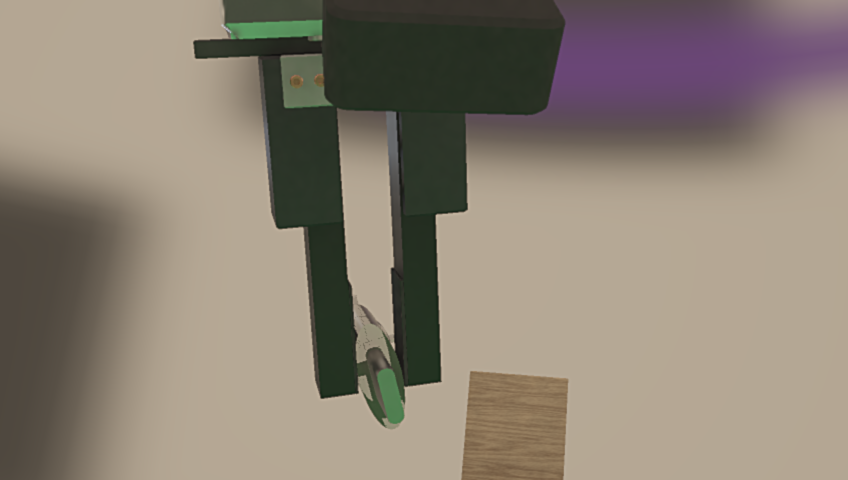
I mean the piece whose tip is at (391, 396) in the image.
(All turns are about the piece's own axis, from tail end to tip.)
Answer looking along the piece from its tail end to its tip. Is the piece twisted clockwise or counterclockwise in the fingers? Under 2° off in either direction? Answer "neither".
Clockwise
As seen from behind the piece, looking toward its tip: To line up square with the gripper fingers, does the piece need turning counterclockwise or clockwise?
Counterclockwise
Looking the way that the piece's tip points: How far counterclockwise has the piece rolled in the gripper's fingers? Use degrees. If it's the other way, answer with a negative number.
-10.5
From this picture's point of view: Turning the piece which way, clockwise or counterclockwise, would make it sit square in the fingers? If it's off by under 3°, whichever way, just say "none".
Clockwise
